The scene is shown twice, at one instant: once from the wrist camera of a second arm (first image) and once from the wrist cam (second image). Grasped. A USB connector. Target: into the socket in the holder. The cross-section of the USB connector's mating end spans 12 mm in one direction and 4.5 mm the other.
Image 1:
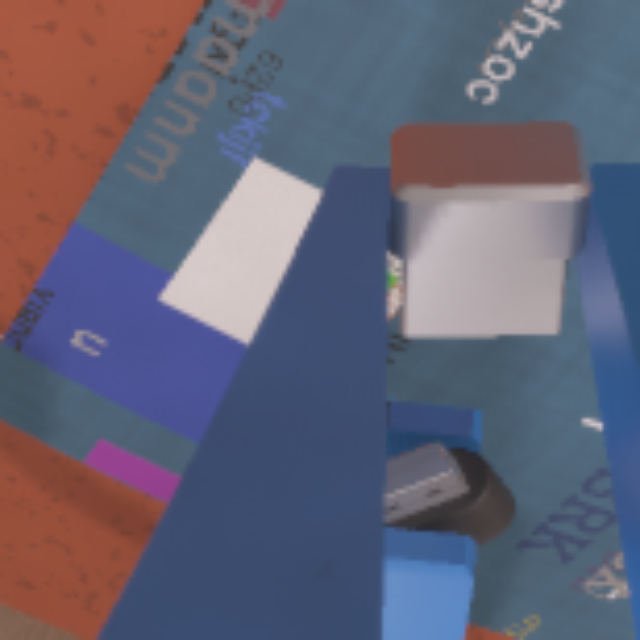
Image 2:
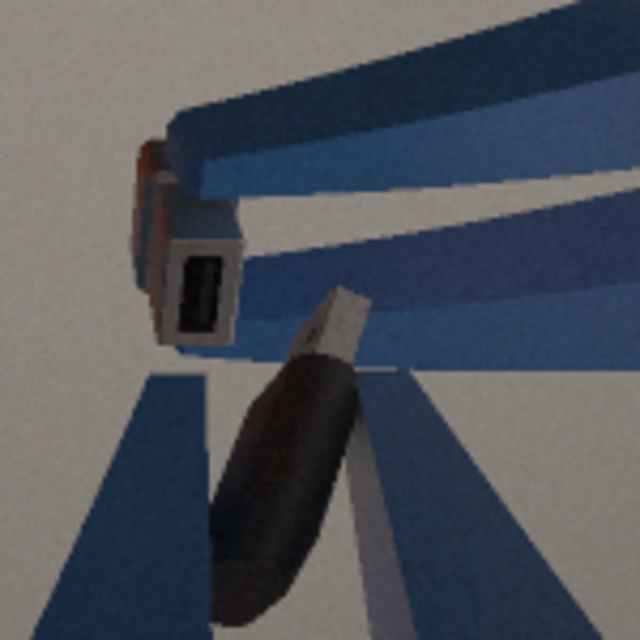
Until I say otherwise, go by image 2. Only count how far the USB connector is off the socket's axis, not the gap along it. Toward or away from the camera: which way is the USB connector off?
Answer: Toward the camera
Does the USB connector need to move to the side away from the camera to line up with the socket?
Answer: Yes
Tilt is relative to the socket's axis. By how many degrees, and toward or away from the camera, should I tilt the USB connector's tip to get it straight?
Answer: 6 degrees, away from the camera.
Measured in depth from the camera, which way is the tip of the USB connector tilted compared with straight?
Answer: Toward the camera
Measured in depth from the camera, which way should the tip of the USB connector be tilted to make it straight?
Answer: Away from the camera
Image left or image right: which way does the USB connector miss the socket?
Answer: Image right
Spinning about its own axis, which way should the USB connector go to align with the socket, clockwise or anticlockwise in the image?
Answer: It should go anticlockwise.
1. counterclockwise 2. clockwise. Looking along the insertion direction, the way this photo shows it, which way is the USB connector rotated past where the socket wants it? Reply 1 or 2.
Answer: 2
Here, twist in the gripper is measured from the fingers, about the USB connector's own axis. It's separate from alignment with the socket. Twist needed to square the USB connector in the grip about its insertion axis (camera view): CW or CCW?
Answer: CCW
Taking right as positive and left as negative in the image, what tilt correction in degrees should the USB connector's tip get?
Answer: -26°
